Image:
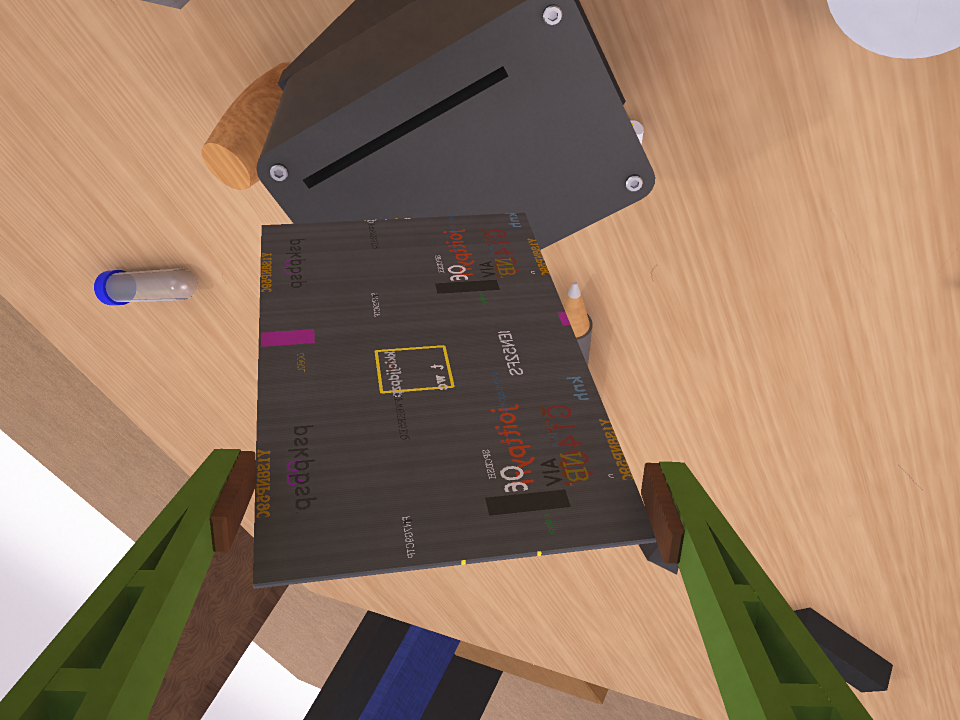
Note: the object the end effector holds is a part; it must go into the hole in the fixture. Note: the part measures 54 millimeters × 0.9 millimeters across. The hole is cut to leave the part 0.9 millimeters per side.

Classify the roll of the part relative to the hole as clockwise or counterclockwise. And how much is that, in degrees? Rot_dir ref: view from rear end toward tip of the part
clockwise, 31 degrees
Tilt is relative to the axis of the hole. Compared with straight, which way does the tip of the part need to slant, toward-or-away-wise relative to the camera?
Away from the camera
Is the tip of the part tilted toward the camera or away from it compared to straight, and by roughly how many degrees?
Toward the camera, 3°
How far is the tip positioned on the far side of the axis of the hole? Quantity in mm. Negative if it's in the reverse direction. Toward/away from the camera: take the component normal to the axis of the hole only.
+4.0
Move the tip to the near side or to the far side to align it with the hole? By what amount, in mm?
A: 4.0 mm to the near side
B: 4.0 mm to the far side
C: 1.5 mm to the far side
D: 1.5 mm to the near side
A
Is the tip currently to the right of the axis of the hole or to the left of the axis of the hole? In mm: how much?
left, 0.3 mm
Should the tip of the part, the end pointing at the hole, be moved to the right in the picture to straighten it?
Yes
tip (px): (396, 220)
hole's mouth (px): (402, 129)
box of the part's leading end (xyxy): [268, 212, 518, 228]
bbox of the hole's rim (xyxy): [302, 65, 508, 188]
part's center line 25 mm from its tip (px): (410, 291)
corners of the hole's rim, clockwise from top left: (302, 179), (503, 65), (508, 76), (308, 188)
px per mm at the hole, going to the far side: 4.0
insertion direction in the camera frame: [-0.05, -0.60, 0.80]
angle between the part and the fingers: 19 degrees
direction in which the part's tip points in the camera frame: [-0.17, -0.65, 0.74]
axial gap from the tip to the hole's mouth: 37.9 mm
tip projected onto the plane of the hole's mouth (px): (400, 145)
